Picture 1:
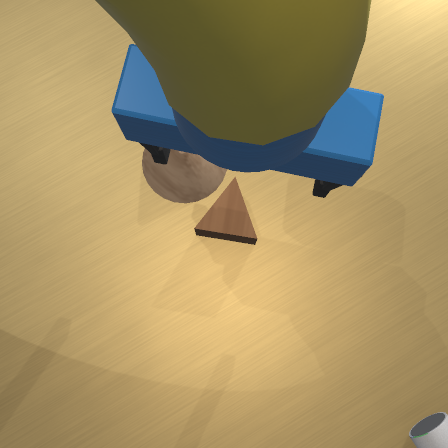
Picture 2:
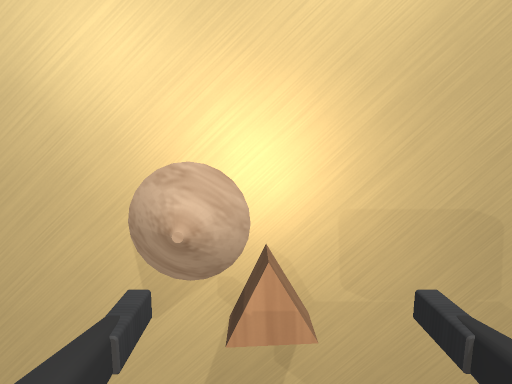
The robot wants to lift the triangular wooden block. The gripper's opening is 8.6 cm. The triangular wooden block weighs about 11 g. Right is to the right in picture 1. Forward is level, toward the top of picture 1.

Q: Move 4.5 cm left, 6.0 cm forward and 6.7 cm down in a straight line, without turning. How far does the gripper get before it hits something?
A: About 7.7 cm
